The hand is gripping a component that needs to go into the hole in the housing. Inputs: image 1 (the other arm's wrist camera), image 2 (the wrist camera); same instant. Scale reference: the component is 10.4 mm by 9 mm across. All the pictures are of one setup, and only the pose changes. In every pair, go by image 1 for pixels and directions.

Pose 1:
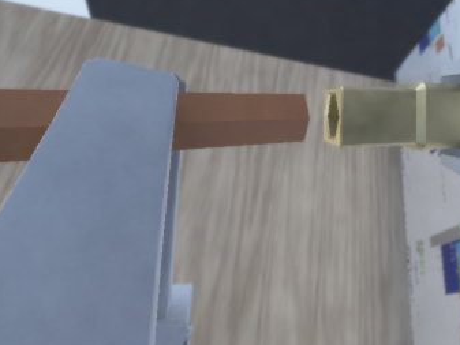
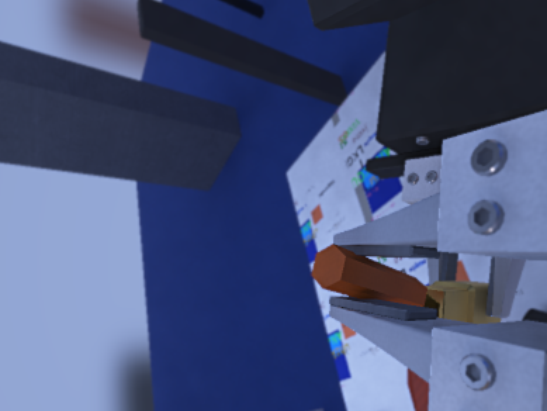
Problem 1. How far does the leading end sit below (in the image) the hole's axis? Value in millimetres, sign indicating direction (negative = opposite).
0
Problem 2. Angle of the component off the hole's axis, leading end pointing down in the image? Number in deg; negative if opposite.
-0.8

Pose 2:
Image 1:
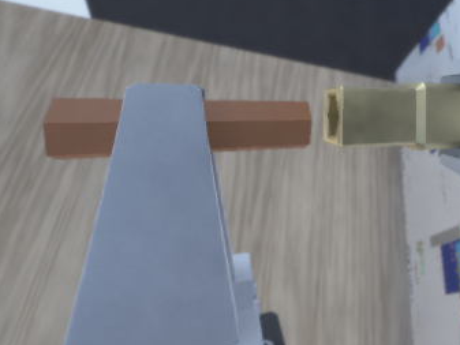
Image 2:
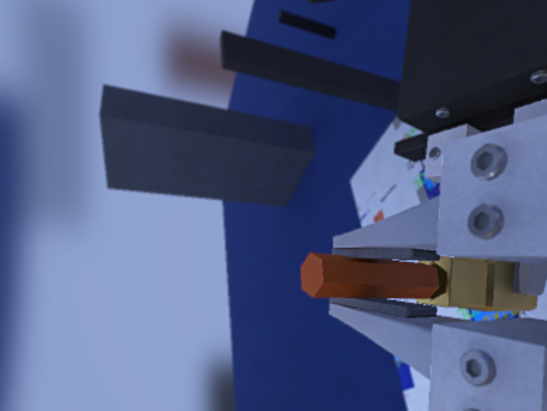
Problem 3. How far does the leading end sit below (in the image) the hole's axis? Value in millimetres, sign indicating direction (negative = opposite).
2
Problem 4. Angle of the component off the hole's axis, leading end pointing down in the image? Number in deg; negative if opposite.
0.2

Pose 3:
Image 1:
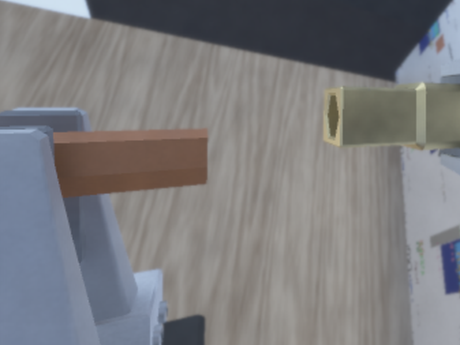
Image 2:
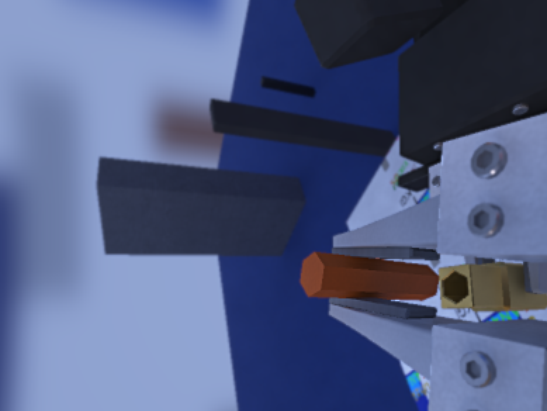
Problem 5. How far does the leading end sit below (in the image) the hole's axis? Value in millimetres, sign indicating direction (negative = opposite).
7
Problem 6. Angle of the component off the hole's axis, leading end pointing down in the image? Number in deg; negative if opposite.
-0.2

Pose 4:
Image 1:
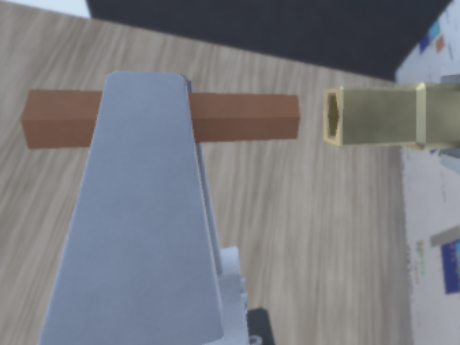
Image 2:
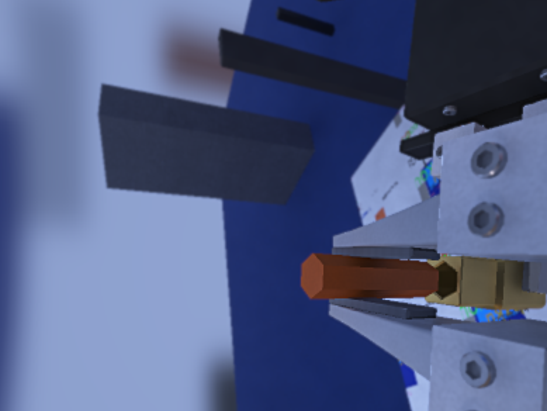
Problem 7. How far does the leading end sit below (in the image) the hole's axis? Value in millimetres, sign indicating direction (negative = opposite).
0
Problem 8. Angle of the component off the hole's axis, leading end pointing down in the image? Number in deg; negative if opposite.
0.0

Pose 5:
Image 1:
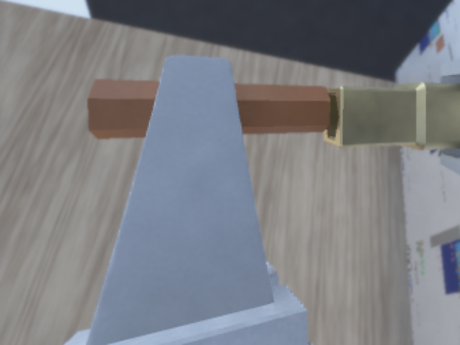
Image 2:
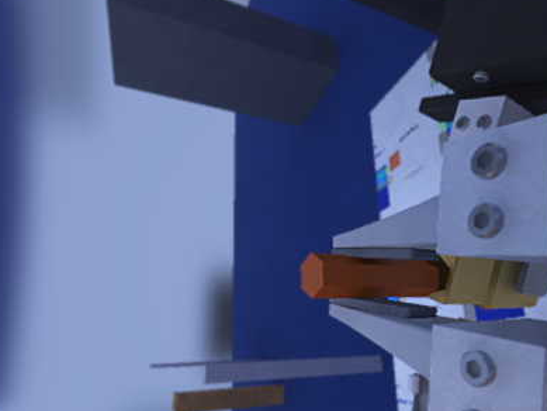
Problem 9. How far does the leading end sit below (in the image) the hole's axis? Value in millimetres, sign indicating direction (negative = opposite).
-1
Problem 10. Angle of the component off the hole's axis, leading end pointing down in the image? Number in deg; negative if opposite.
0.0

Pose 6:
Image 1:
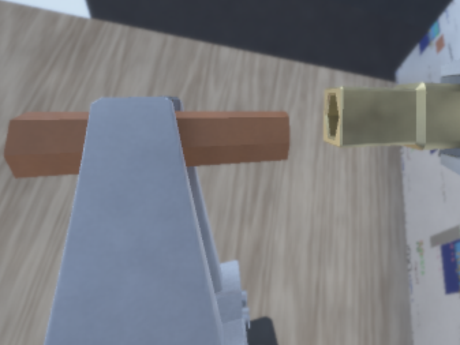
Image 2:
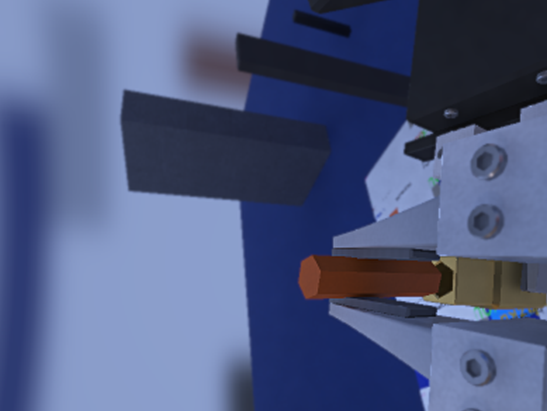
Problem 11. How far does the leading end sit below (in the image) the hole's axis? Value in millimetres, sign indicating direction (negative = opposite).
4
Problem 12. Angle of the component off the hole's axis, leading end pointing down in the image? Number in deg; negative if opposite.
-0.2
